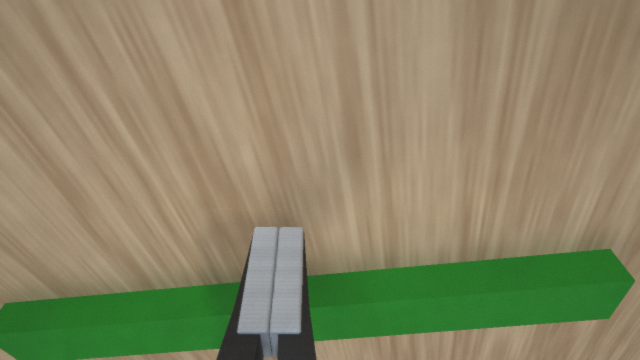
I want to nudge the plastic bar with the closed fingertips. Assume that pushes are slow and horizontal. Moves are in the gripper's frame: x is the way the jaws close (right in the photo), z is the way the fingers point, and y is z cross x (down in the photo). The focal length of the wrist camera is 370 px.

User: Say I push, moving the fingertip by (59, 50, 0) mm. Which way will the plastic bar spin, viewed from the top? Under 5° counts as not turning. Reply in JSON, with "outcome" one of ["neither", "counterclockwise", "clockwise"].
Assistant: {"outcome": "clockwise"}
